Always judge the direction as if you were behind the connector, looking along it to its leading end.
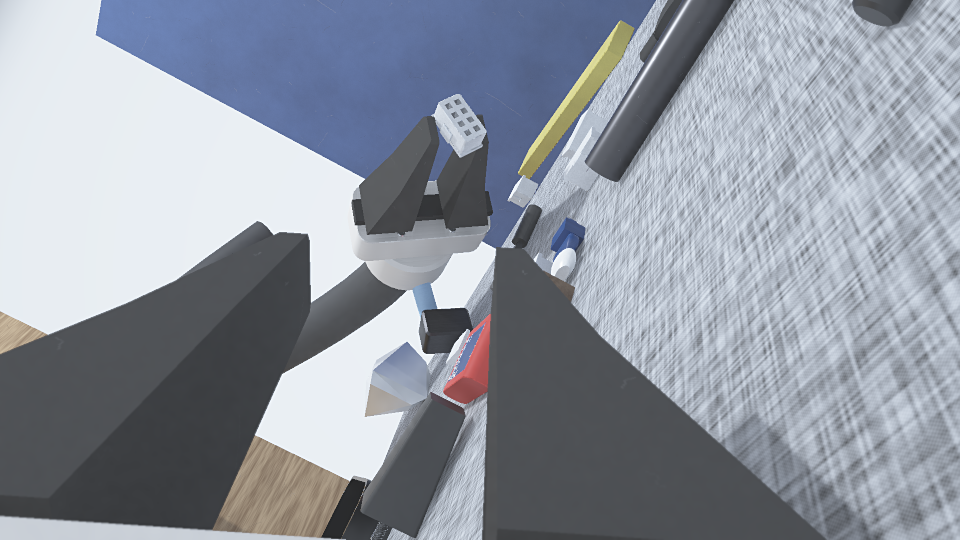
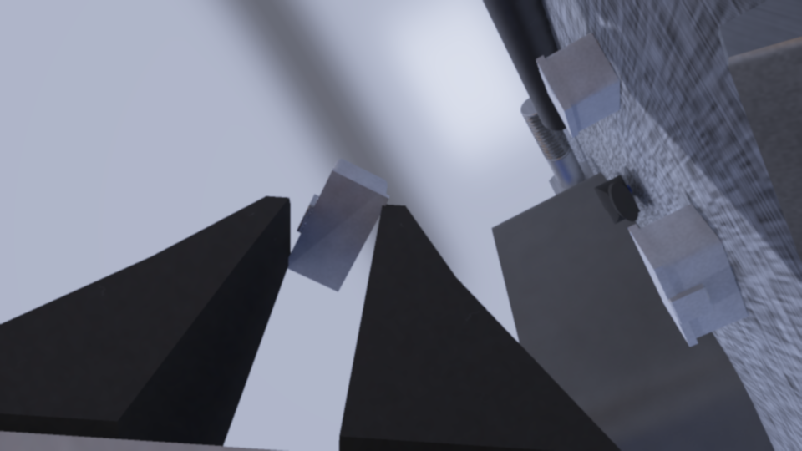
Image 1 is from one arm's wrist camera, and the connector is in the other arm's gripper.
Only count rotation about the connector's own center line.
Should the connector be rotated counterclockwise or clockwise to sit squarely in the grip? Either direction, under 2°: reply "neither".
counterclockwise
